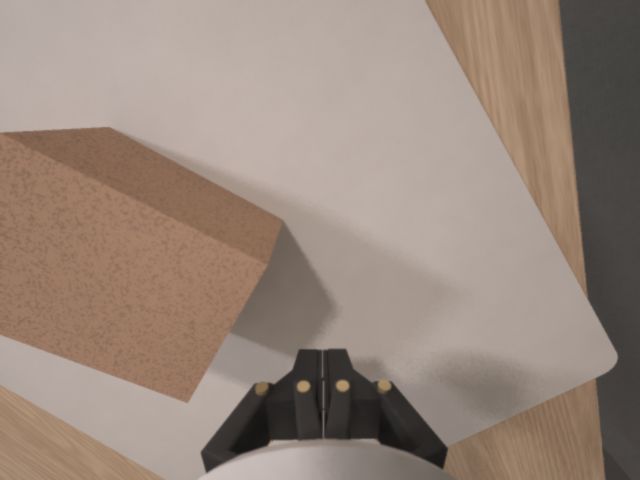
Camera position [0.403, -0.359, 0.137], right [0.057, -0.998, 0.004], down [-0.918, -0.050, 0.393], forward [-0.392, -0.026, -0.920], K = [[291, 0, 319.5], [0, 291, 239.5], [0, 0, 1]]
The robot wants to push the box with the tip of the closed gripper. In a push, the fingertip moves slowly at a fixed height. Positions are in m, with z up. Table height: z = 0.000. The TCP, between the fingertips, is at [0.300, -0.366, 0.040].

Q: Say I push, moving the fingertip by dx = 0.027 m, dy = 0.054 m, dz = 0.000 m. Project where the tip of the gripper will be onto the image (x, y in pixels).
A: [193, 312]

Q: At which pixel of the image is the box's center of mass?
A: [148, 264]

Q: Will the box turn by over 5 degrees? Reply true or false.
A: false

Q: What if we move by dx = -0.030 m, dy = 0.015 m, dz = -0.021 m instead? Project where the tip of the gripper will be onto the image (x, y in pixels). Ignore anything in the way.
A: [291, 376]

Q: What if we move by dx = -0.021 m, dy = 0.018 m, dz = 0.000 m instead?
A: [281, 398]
